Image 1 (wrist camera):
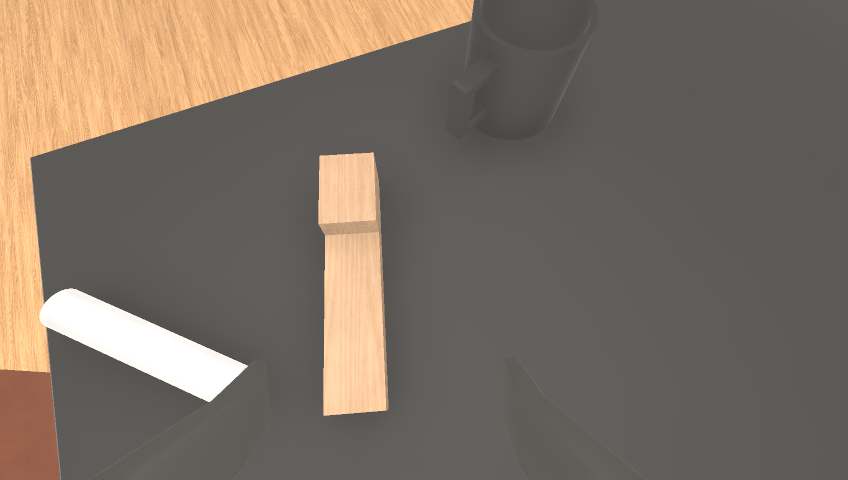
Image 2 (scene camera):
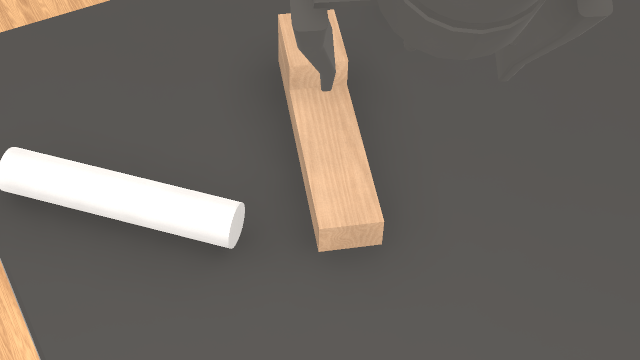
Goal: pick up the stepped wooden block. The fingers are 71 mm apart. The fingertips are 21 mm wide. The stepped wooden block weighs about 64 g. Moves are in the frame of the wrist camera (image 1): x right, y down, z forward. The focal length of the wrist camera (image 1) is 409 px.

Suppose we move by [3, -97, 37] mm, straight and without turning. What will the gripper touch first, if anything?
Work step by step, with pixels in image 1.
Path of the gripper's tip: [386, 391] to [402, 110]
Height above the table: 113 mm to 113 mm
Nothing is in the way.
Answer: Nothing
